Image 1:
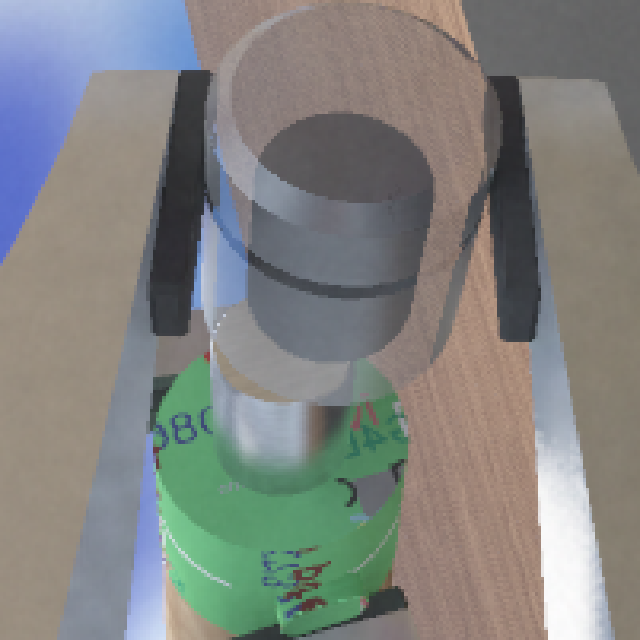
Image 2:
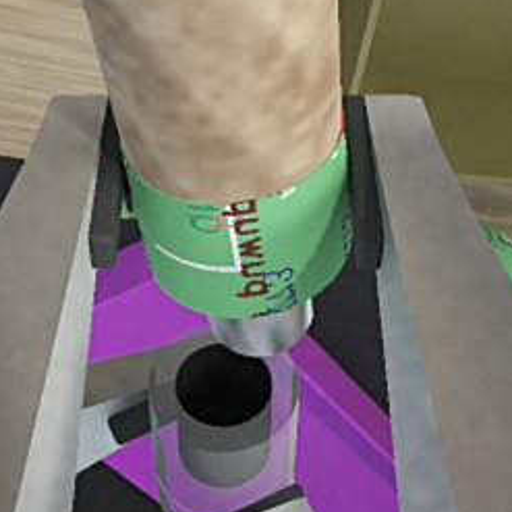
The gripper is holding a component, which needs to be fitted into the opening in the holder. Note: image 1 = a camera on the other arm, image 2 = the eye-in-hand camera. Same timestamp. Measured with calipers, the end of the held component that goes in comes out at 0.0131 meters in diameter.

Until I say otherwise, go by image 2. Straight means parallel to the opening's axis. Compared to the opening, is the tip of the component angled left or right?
Right.
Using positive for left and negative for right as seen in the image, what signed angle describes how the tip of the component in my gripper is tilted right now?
-7°
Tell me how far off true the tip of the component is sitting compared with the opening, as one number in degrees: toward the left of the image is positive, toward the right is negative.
-7°
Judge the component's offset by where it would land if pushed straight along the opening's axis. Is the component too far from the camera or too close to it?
Too close to the camera, by 1.4 mm.
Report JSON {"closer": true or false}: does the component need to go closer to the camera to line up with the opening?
{"closer": false}
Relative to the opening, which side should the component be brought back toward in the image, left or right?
Left
